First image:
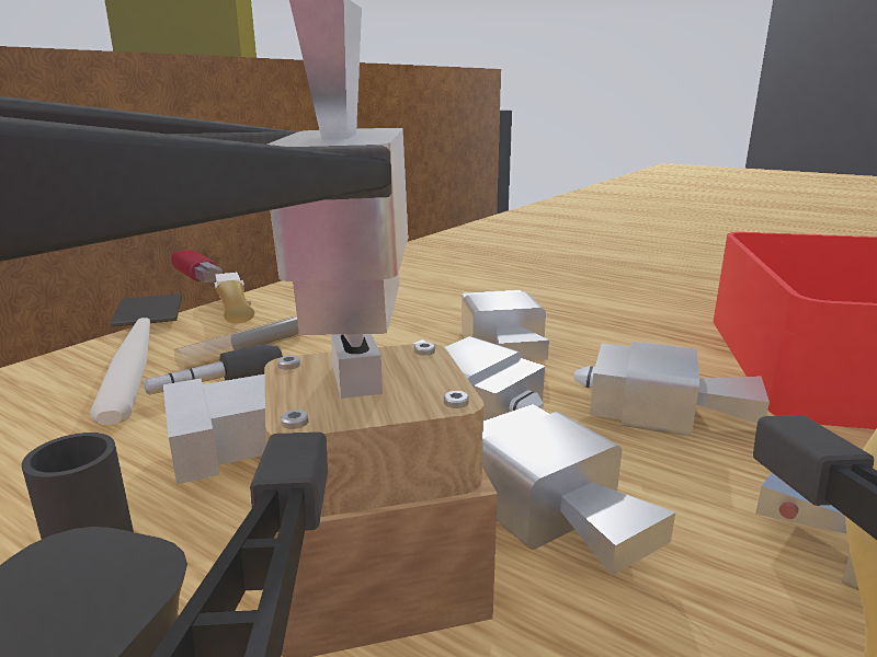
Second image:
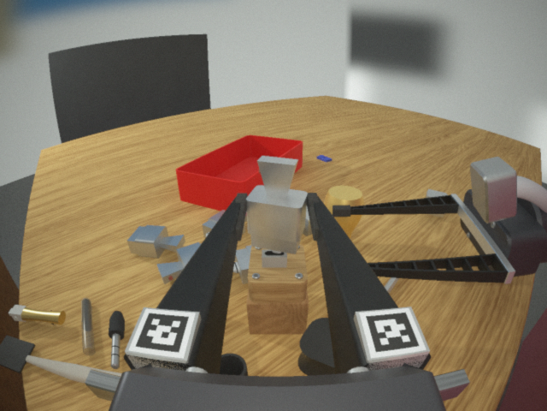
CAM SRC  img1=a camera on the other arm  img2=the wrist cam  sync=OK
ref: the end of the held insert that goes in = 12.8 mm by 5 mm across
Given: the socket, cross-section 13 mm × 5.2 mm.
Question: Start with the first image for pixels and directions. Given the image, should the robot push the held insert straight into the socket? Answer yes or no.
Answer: No. Twist the held insert 16 deg counterclockwise, as seen from its tail end. Move the held insert 0.6 mm left and 1.4 mm away from the camera. Then guide it straight in.
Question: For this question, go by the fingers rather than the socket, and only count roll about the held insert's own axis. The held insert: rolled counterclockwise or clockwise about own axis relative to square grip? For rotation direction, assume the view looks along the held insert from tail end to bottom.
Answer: clockwise
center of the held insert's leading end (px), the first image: (357, 342)
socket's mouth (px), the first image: (354, 342)
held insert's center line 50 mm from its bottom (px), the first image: (335, 89)
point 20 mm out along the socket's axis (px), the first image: (349, 251)
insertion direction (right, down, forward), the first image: [0.00, 0.93, 0.35]
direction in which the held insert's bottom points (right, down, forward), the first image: [0.03, 0.93, 0.38]
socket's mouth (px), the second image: (274, 253)
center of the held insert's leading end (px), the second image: (276, 252)
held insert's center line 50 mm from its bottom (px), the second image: (277, 183)
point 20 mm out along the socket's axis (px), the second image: (274, 227)
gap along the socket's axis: 0.7 mm
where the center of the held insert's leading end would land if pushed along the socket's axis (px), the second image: (276, 252)
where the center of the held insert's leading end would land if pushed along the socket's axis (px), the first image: (357, 344)
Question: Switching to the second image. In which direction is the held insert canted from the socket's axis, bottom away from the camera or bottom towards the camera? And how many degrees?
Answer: away, 2 deg
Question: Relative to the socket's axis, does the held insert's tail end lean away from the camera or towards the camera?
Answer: towards
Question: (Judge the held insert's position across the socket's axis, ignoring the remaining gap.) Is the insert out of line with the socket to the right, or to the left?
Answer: right
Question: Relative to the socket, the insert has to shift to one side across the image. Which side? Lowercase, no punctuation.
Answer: left
